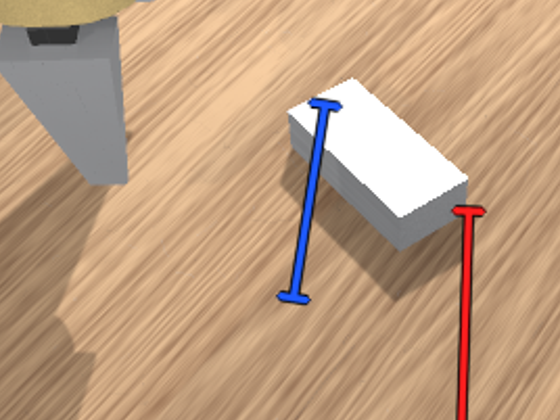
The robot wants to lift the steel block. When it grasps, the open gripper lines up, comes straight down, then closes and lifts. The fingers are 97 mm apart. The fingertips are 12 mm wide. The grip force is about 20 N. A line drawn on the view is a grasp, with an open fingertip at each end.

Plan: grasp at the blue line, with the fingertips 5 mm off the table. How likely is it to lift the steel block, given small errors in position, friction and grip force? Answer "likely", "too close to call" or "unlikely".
unlikely
